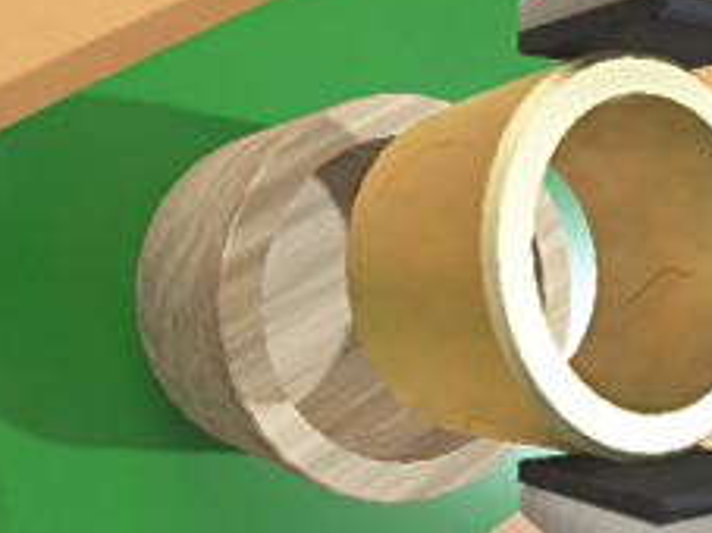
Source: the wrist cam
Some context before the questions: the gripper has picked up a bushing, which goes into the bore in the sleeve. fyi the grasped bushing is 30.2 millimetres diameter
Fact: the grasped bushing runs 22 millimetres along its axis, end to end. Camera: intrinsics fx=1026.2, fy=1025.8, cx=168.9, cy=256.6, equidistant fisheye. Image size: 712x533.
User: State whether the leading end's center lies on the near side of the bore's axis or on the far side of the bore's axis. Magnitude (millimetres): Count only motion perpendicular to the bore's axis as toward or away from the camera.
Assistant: 1.8 mm to the near side
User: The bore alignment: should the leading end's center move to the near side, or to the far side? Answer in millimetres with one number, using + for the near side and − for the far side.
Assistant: -1.8
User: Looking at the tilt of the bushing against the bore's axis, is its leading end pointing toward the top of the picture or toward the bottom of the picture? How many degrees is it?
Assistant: 2.7° down
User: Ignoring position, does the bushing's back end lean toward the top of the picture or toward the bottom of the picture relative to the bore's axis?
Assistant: Up
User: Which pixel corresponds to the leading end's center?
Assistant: (495, 268)
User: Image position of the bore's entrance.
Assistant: (414, 299)
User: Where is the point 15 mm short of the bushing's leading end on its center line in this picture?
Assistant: (598, 258)
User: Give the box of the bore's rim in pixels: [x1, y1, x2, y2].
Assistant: [262, 134, 544, 462]
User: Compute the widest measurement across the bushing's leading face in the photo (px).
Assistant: 332
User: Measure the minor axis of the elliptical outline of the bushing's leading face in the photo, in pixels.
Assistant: 274
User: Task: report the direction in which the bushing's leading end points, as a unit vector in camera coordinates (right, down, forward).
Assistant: [-0.26, 0.06, 0.96]
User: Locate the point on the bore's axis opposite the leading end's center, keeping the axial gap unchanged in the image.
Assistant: (510, 304)
